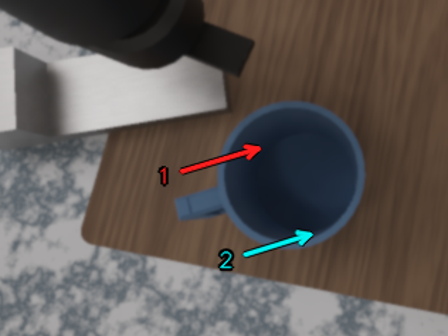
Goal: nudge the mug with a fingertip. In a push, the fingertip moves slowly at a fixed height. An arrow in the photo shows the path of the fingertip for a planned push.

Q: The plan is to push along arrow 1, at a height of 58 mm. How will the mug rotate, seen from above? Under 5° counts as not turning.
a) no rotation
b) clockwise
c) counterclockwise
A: b
